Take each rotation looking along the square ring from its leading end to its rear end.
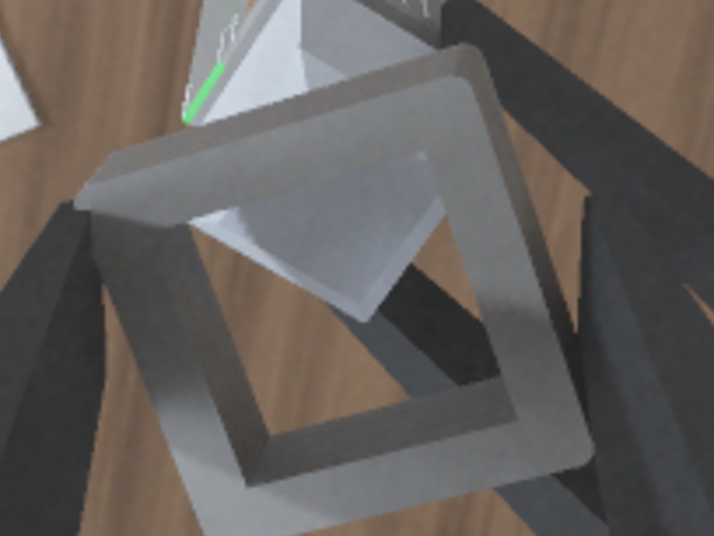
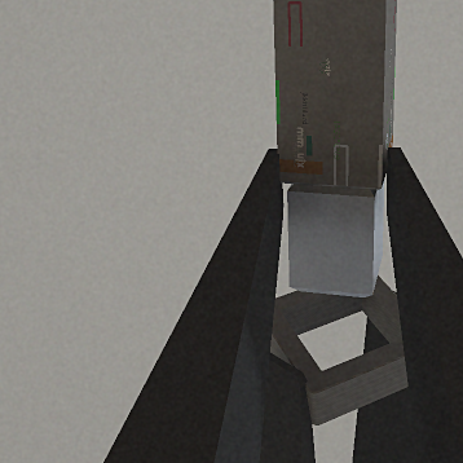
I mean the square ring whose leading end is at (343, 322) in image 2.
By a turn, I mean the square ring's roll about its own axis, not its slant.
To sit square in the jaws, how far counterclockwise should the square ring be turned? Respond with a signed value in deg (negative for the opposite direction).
19
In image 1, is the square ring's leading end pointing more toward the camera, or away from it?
away
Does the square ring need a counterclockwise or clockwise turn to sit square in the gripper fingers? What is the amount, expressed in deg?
19° counterclockwise
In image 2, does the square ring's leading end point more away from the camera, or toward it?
toward
